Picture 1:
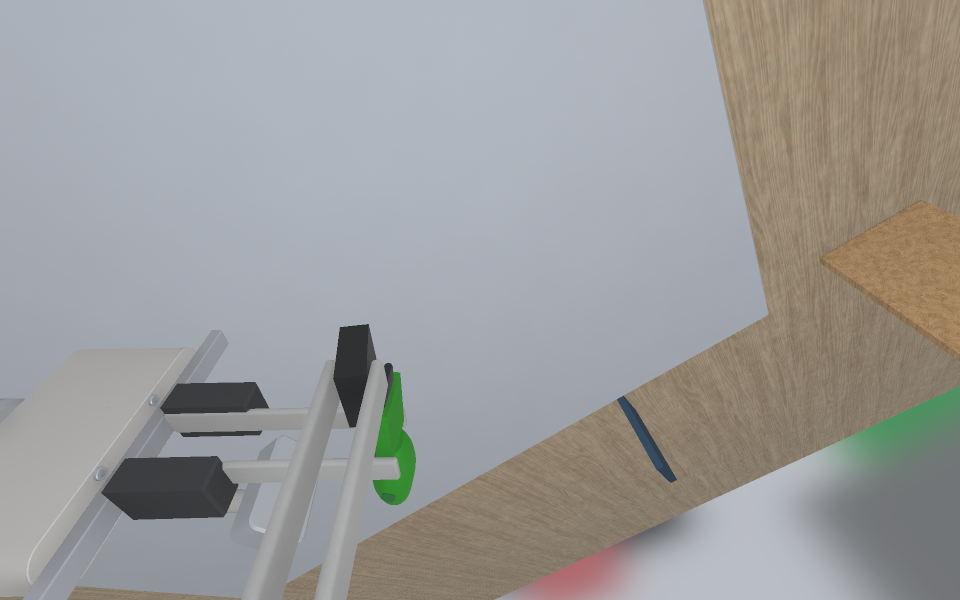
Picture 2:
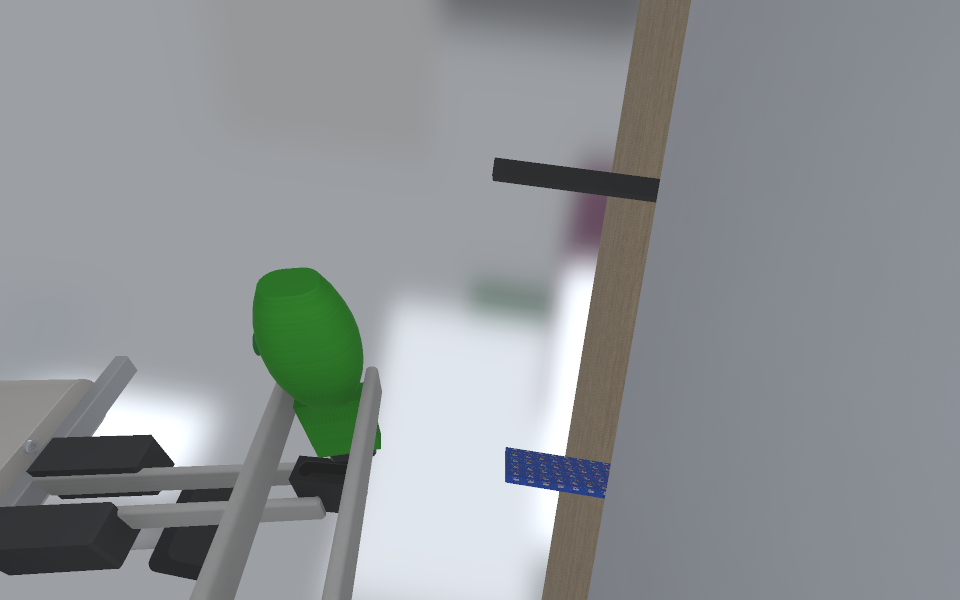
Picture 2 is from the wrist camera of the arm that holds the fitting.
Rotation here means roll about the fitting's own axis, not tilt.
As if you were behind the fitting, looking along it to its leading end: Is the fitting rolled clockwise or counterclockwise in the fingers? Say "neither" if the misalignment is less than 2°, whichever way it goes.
counterclockwise

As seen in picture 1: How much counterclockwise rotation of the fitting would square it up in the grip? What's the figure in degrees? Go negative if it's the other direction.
6.4

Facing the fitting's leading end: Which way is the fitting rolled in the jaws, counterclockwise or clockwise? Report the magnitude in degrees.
clockwise, 6.4°

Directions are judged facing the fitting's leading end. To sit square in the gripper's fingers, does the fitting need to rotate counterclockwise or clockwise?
counterclockwise
